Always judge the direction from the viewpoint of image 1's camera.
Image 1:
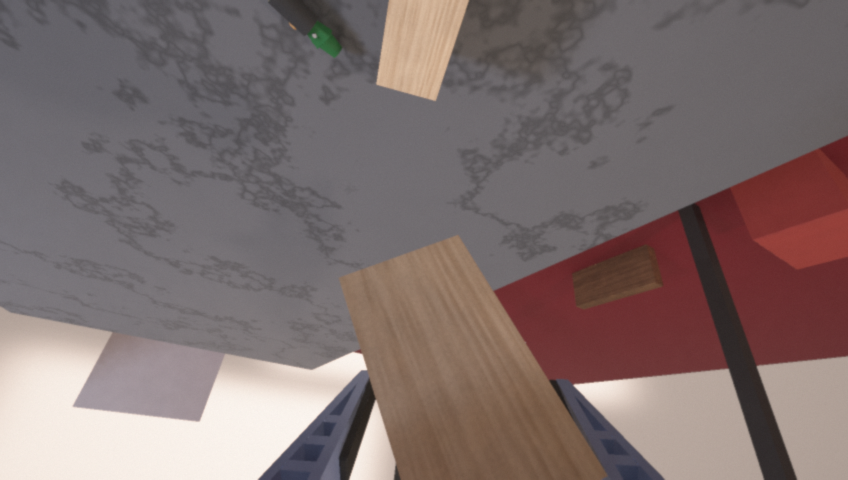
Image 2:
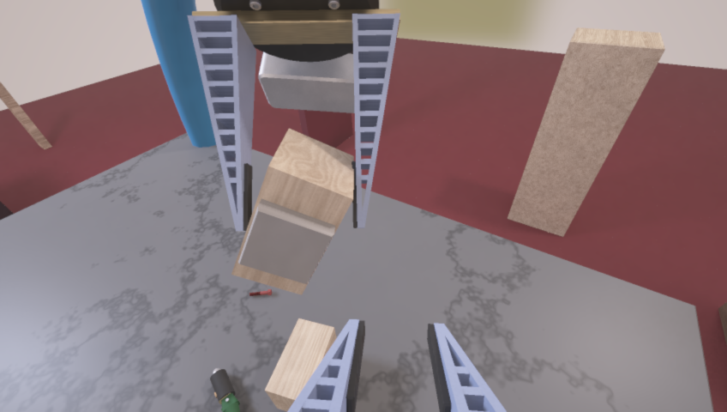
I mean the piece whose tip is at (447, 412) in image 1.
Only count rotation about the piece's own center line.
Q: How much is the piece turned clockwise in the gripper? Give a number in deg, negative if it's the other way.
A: -26
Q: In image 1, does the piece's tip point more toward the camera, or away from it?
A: Away
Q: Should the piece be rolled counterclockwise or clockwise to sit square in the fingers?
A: Clockwise
